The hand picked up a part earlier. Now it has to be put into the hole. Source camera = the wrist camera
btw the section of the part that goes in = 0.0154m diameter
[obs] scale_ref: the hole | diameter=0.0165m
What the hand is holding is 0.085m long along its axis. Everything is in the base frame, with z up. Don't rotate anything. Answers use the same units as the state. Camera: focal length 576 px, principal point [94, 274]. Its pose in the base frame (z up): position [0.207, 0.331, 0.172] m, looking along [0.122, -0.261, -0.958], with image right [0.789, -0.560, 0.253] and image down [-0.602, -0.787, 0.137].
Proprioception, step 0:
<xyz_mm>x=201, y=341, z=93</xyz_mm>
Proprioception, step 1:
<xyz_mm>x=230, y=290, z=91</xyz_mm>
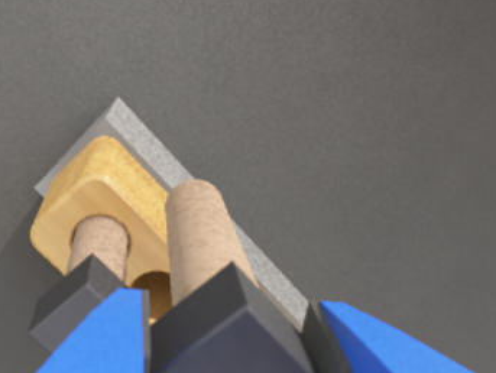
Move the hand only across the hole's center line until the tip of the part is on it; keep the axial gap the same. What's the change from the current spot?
x=-21, y=-19, z=-12
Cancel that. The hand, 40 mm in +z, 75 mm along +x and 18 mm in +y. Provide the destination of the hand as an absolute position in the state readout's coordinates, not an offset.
x=305, y=308, z=131
